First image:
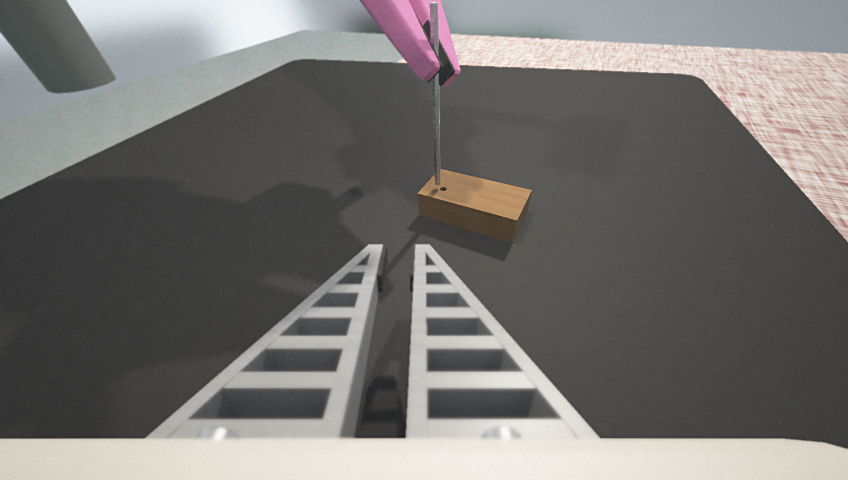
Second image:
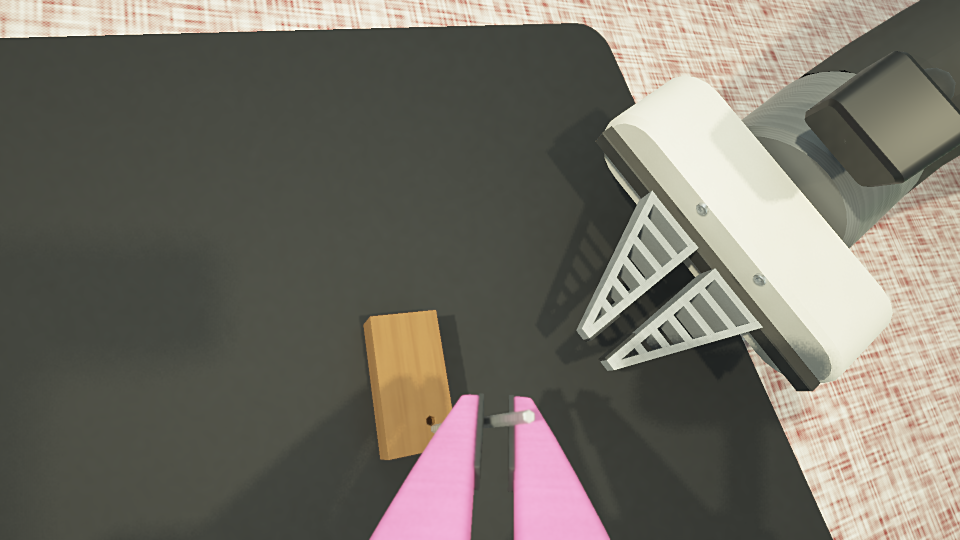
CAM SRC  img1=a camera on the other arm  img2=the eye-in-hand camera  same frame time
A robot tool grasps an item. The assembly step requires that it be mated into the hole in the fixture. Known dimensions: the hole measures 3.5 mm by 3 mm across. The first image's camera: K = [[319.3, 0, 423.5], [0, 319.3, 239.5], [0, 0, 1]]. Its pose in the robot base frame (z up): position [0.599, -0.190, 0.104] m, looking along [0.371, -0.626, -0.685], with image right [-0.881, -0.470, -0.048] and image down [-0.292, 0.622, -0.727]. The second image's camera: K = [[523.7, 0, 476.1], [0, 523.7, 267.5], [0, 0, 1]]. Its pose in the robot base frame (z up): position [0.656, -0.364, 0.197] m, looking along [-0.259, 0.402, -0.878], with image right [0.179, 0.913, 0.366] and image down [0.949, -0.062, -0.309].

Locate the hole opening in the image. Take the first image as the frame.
(443, 188)
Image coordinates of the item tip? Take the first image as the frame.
(437, 183)
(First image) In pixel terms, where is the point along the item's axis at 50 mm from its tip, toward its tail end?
(435, 72)
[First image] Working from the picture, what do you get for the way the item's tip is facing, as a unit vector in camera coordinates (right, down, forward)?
[0.05, 0.73, 0.69]
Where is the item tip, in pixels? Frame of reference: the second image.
(434, 429)
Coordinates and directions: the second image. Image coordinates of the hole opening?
(430, 420)
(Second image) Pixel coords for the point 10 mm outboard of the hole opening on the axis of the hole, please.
(439, 419)
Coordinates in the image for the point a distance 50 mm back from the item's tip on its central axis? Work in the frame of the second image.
(491, 421)
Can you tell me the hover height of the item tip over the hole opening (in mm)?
2.3 mm
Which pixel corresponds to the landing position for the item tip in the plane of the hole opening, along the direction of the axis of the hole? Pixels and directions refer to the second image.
(432, 429)
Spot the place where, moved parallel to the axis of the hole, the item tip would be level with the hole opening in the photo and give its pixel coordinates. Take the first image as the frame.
(437, 187)
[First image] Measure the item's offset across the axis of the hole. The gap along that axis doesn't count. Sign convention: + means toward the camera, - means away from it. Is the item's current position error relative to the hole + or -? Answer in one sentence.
The error is -.
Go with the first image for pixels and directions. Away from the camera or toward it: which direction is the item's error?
Away from the camera.
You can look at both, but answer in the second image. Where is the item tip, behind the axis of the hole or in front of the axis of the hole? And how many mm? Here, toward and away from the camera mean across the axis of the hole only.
Behind, 0.2 mm
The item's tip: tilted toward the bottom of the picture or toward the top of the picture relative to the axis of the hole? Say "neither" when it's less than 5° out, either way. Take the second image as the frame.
neither
